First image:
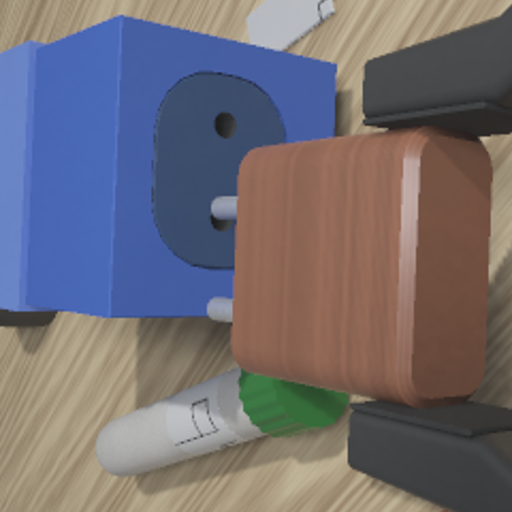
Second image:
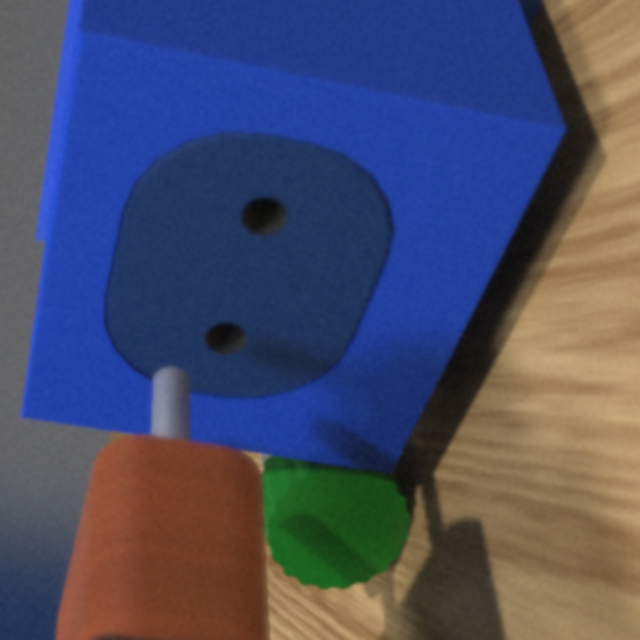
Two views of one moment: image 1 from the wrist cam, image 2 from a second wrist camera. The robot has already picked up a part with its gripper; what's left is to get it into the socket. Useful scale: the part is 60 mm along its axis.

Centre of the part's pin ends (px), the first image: (217,258)
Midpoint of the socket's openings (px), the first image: (223,171)
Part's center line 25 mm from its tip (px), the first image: (298,261)
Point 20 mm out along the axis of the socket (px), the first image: (282,166)
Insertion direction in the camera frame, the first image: [-0.65, -0.02, 0.76]
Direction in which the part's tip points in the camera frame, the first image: [-0.65, -0.02, 0.76]
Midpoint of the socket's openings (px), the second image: (244,280)
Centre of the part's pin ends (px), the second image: (156,432)
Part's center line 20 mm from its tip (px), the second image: (152,559)
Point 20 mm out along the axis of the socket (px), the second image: (248,397)
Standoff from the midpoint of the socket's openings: 10.2 mm
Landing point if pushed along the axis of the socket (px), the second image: (158,375)
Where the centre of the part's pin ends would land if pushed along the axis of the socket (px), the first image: (189,257)

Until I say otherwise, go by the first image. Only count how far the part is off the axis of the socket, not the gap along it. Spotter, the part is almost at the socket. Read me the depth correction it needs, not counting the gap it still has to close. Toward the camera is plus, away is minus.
-8.6 mm

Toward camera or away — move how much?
8.6 mm away from the camera.
